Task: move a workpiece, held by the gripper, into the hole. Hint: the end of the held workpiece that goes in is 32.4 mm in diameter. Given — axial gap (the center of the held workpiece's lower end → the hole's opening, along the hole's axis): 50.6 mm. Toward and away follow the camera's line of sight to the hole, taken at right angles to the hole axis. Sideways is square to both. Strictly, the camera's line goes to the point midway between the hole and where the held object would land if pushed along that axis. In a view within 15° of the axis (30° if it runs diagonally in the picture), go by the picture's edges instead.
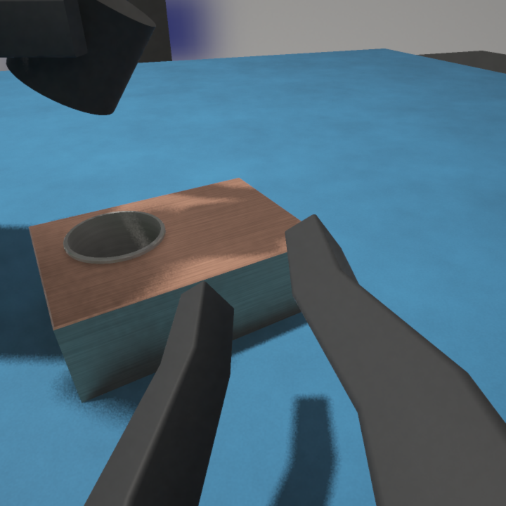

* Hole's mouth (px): (115, 232)
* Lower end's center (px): (64, 86)
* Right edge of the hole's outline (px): (159, 223)
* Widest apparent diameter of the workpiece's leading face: 119 px
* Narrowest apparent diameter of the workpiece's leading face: 32 px
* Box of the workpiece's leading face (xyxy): [6, 56, 114, 115]
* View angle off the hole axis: 62°
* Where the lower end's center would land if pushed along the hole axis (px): (101, 232)
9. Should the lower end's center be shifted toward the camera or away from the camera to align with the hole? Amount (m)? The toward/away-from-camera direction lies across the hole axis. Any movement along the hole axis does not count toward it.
0.0025 m toward
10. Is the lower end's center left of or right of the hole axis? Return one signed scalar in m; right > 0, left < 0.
-0.0048
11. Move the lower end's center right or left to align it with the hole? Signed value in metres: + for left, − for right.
-0.0048
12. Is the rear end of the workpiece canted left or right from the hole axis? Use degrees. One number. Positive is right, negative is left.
30
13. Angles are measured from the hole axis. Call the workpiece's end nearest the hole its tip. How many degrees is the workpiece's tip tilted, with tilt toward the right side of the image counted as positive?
-30°
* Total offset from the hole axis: 0.0054 m
